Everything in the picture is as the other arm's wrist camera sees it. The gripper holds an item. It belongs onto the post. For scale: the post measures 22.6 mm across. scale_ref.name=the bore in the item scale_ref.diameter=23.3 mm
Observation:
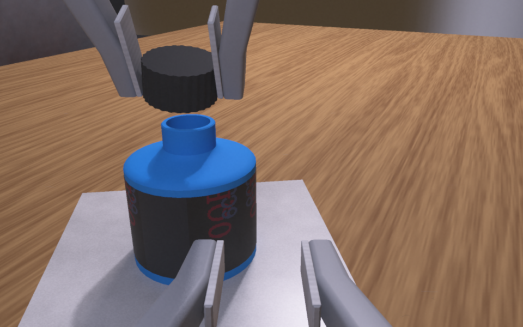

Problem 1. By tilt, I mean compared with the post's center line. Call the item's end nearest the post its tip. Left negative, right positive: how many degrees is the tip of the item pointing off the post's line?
-3°

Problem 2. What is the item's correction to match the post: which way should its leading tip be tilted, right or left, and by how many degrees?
Right, 3 degrees

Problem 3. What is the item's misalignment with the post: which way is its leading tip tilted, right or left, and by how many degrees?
Left, 3 degrees

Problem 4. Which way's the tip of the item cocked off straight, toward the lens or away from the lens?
Away

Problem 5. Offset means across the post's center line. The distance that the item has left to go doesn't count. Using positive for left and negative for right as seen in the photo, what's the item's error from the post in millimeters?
+2.2 mm

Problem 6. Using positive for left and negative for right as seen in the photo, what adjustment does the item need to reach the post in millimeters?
-2.2 mm

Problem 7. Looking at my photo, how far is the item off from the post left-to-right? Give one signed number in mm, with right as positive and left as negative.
-2.2 mm

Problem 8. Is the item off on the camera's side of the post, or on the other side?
the camera's side
